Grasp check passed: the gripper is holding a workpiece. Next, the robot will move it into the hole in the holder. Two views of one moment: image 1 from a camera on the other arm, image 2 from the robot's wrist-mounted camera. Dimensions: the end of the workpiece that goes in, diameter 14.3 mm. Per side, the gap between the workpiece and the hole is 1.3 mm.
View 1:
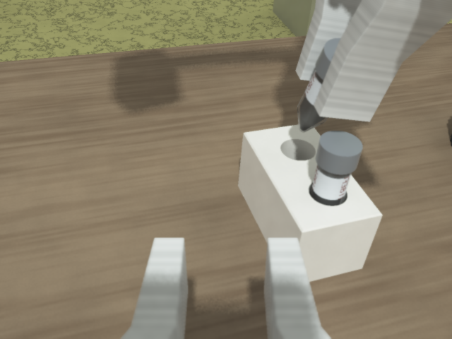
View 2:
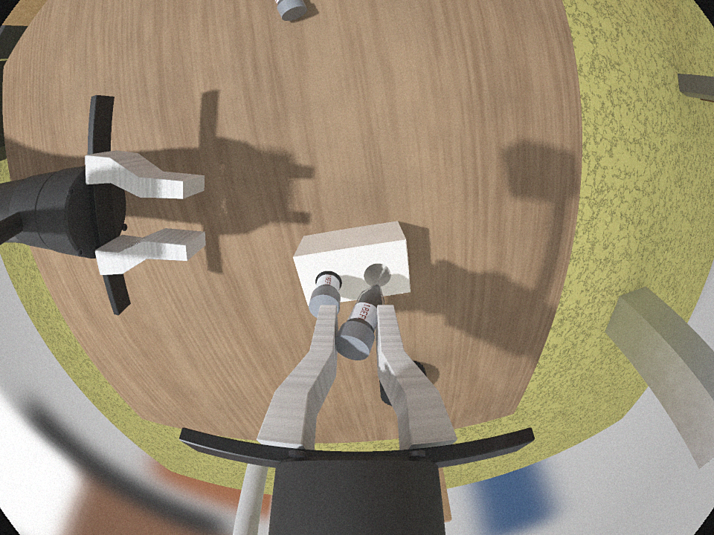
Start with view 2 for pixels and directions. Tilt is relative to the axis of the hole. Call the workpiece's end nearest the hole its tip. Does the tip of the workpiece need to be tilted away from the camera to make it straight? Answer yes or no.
yes
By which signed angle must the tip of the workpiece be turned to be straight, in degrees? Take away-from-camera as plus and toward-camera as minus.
+4°
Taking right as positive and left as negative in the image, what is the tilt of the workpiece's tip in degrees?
19°
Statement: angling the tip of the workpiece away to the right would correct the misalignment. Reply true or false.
false
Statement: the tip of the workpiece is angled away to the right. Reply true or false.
true
